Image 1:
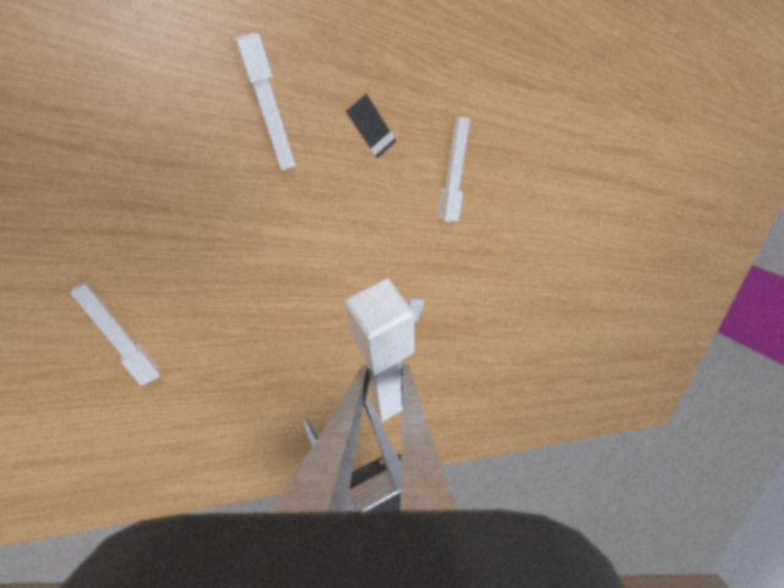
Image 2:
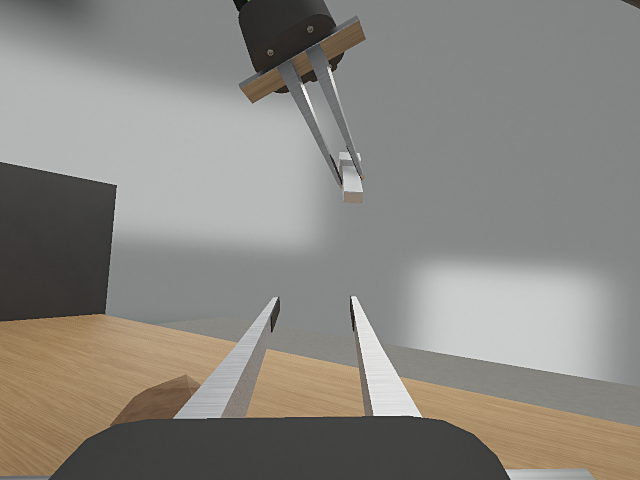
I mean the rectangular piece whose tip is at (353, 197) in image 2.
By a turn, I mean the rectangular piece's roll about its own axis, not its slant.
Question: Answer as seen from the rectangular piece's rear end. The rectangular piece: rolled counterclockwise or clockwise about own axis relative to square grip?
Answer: counterclockwise
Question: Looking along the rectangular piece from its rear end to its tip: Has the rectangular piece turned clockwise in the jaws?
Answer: no
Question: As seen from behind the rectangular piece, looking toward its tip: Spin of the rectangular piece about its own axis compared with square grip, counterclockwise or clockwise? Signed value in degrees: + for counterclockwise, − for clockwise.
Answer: 31
